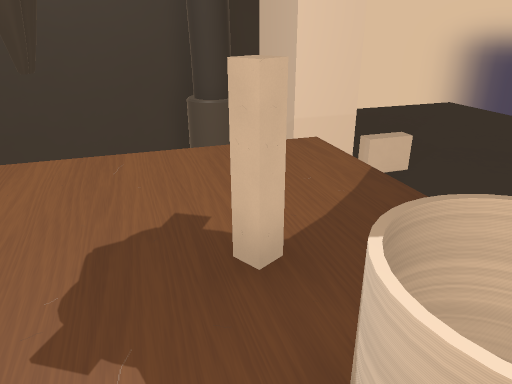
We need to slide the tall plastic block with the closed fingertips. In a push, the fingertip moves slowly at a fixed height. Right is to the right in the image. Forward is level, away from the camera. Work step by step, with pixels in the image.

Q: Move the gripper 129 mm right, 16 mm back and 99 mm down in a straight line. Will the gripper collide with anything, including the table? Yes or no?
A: Path of the gripper's tip: (27, 73) to (263, 246)
Height above the table: 105 mm to 6 mm
After 127 mm, a finger hits the tall plastic block at (227, 56).
Answer: Yes
